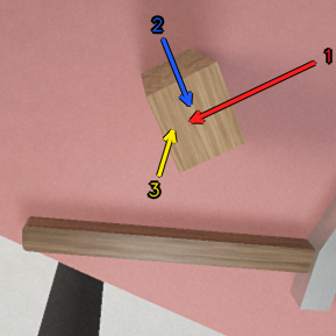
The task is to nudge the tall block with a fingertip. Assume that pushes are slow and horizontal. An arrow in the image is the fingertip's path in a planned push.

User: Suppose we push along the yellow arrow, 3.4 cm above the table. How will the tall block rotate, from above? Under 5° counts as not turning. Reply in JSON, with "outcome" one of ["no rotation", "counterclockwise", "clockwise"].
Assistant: {"outcome": "no rotation"}

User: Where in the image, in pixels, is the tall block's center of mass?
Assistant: (185, 103)

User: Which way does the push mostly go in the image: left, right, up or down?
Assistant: up
